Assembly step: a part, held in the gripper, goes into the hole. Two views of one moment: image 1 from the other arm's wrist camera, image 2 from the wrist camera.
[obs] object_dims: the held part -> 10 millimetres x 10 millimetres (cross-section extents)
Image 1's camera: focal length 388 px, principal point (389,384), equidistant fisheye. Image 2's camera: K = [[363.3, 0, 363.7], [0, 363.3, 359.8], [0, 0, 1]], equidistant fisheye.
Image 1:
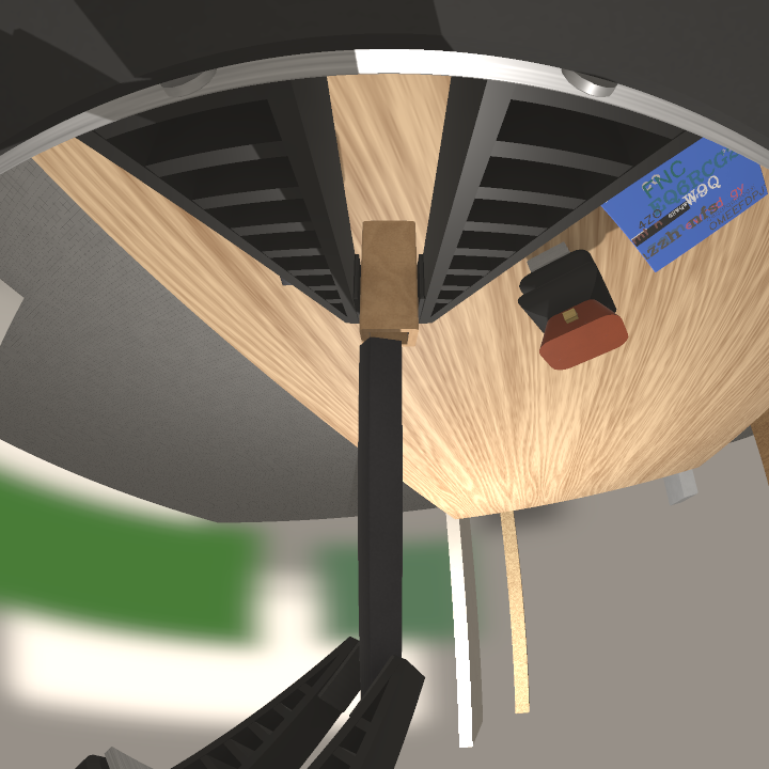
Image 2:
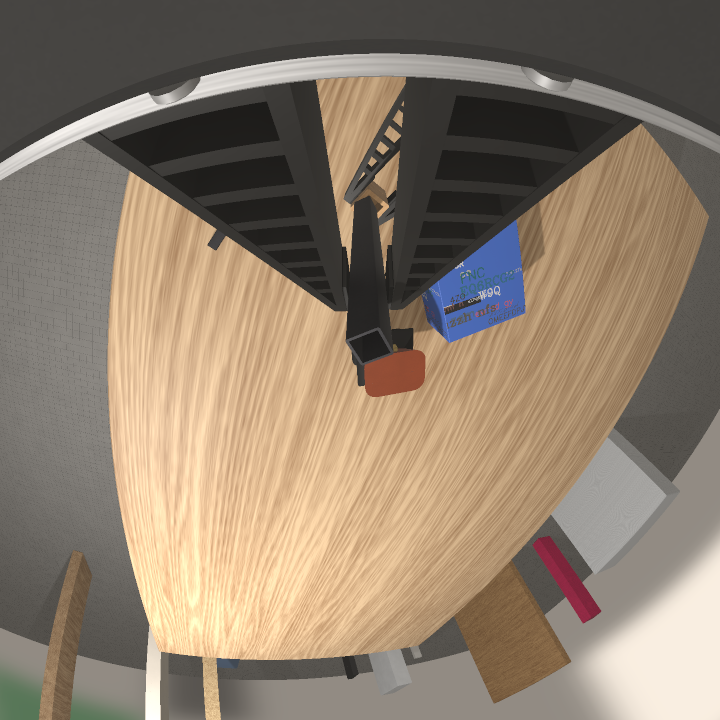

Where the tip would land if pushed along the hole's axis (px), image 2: (365,205)
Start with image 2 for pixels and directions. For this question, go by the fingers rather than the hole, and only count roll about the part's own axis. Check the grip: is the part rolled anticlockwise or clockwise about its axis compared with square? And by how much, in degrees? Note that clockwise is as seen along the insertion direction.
Anticlockwise, 24 degrees
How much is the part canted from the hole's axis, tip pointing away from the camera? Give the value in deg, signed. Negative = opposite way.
0
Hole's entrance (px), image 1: (389,338)
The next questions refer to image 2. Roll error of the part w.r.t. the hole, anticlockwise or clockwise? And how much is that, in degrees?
Clockwise, 23 degrees
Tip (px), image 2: (365,206)
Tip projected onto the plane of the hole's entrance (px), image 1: (380,339)
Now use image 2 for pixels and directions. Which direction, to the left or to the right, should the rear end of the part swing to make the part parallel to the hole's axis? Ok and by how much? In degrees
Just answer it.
0 degrees
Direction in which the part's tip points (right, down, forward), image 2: [-0.01, -0.65, 0.76]
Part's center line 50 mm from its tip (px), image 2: (366,236)
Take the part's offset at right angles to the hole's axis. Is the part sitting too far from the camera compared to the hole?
No
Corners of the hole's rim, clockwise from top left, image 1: (368,332), (409,332), (407,344), (370,344)
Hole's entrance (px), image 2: (369,207)
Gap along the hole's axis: 1.4 mm
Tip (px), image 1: (380,343)
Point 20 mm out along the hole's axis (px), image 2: (370,218)
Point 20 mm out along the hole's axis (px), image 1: (389,405)
